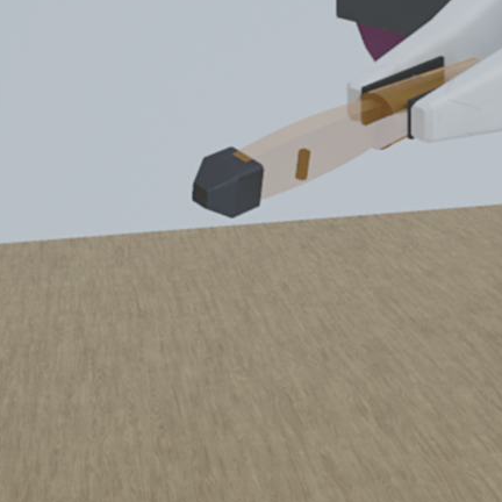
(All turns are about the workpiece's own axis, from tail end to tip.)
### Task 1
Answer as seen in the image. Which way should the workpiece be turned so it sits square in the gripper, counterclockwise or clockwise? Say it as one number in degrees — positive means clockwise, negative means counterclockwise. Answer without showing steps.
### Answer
-11

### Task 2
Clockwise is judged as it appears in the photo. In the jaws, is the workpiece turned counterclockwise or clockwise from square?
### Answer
clockwise
